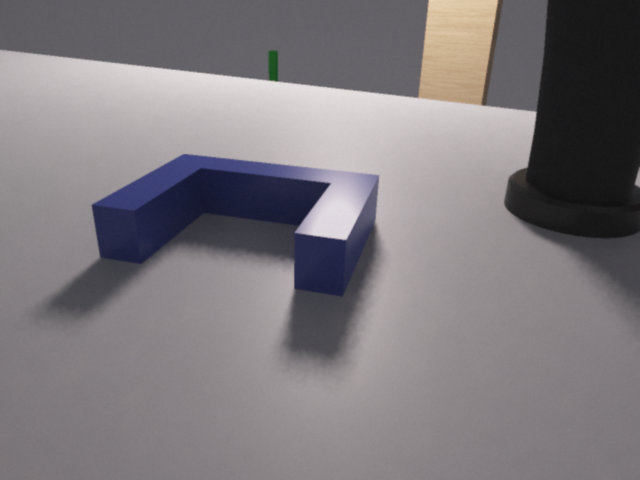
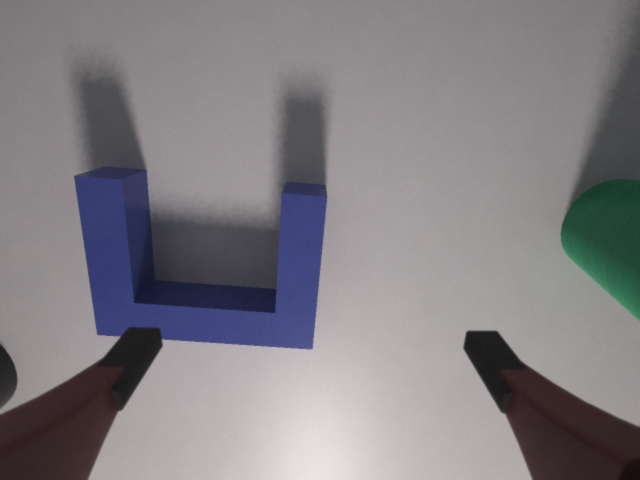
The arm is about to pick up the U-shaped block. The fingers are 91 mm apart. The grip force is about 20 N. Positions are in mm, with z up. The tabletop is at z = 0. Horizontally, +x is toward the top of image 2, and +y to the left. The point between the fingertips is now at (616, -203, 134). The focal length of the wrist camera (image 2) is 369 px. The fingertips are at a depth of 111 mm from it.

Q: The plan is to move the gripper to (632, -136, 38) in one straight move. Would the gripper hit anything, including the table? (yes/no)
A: no

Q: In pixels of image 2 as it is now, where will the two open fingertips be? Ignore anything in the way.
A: (101, 204) and (275, 206)
